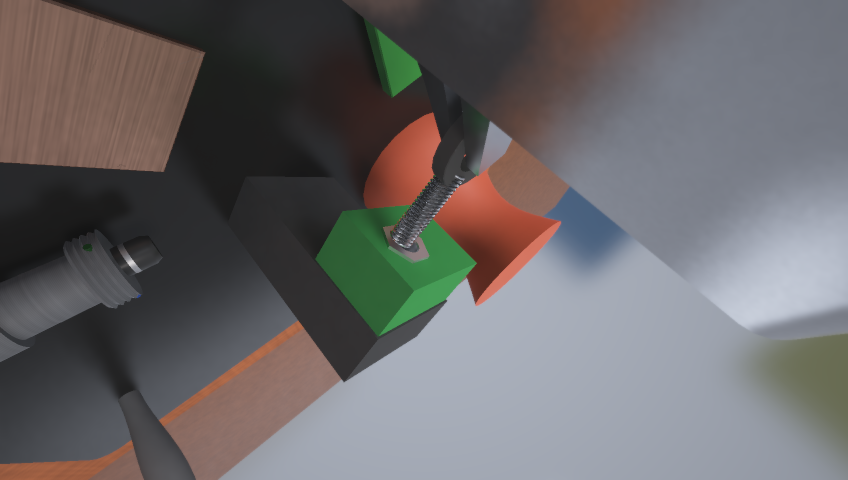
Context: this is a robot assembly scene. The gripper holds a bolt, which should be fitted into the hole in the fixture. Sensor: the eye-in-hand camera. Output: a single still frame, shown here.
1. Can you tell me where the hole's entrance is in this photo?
(406, 241)
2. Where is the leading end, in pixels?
(400, 239)
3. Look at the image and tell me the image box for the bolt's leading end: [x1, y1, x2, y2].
[389, 230, 410, 248]
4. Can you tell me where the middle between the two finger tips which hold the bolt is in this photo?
(473, 150)
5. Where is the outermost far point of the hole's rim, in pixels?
(410, 236)
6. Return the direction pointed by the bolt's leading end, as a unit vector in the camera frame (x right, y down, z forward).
[-0.59, 0.71, 0.38]
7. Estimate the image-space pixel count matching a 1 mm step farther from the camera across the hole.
1.2
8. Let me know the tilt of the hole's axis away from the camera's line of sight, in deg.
61
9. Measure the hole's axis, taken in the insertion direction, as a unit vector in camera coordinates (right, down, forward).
[-0.53, 0.72, 0.45]
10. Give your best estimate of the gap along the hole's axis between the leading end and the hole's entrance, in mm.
2
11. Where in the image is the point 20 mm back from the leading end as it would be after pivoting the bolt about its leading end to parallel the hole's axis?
(427, 199)
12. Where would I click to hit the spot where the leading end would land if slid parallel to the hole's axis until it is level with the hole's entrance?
(397, 243)
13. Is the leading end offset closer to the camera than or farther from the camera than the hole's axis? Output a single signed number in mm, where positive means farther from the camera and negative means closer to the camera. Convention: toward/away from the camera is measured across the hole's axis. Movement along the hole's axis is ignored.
-5
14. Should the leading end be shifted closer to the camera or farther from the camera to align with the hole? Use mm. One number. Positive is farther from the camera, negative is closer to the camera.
+5
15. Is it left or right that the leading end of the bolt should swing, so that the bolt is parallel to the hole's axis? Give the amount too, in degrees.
3° right
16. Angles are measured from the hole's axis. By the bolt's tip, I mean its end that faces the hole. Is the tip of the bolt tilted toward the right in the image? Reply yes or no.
no
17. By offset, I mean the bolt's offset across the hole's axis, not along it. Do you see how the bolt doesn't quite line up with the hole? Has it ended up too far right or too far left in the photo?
It's ended up too far left.
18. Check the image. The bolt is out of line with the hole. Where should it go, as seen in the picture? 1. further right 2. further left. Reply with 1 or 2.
1
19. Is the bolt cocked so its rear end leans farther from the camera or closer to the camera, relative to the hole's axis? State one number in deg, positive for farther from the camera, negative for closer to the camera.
+4
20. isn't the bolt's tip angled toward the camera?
yes
